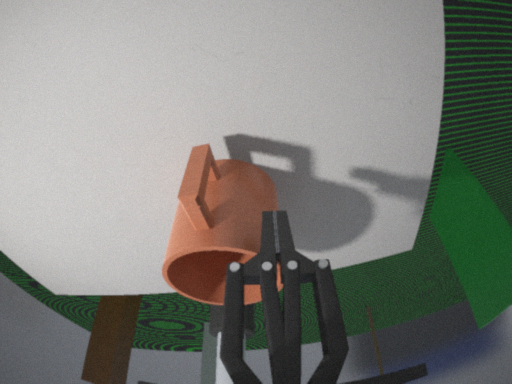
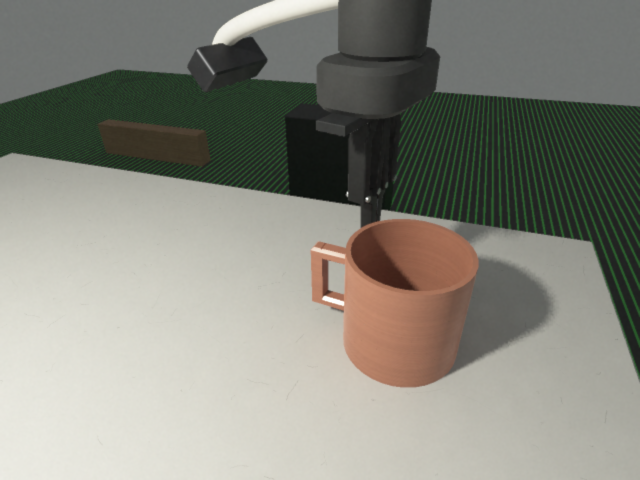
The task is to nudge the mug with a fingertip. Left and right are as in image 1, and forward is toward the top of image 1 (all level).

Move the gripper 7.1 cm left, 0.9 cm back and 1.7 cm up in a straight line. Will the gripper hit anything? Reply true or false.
true
